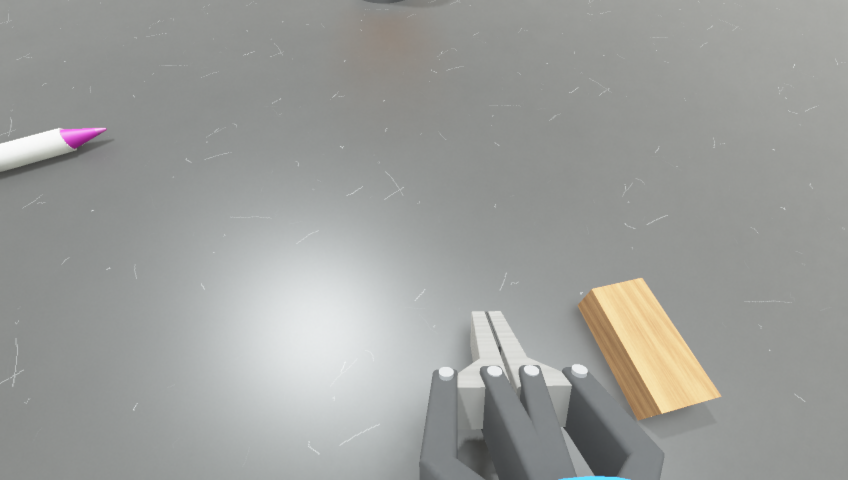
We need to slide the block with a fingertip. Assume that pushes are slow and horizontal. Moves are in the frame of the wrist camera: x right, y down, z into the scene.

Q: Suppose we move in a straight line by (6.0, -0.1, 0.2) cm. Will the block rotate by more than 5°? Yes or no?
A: Yes

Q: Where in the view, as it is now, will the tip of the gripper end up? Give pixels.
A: (622, 324)

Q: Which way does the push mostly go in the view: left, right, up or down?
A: right
